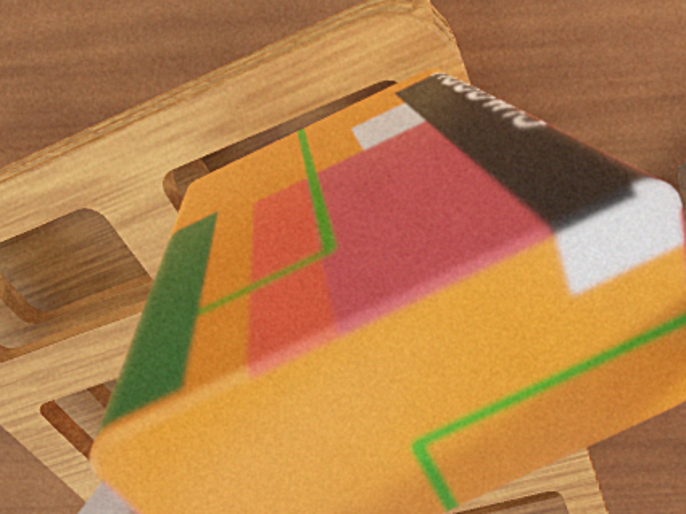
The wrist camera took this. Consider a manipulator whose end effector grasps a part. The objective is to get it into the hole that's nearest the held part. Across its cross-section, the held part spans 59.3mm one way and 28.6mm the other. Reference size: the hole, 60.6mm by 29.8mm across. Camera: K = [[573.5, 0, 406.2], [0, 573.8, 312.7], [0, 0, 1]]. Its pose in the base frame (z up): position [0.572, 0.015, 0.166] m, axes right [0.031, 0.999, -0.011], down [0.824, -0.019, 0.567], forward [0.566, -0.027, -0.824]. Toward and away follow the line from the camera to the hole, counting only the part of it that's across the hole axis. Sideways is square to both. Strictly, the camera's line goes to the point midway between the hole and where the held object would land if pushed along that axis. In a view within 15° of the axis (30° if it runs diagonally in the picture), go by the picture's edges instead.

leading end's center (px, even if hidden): x=340, y=186
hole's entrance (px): x=303, y=188
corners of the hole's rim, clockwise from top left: x=153, y=177, x=401, y=72, x=449, y=199, x=224, y=281
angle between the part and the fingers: 16 degrees
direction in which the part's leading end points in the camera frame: [-0.21, -0.49, 0.85]
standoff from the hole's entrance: 7 mm
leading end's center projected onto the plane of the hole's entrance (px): x=343, y=174
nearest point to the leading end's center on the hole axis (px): x=297, y=201
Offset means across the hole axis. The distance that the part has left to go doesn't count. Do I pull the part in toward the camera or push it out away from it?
Push it out away from the camera, 7 mm.
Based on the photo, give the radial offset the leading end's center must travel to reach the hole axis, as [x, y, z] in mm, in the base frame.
[3.1, -9.6, 0.0]
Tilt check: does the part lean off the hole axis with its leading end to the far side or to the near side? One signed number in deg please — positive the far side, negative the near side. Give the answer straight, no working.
9
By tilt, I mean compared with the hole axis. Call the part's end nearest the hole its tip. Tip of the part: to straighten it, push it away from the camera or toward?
Toward
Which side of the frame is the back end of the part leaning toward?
Right
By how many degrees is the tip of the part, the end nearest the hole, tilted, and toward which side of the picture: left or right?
10° to the left
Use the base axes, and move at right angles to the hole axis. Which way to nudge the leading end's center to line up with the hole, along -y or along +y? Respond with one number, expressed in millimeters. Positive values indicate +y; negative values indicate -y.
-10
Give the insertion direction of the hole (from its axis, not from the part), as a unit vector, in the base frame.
[0.00, 0.00, -1.00]
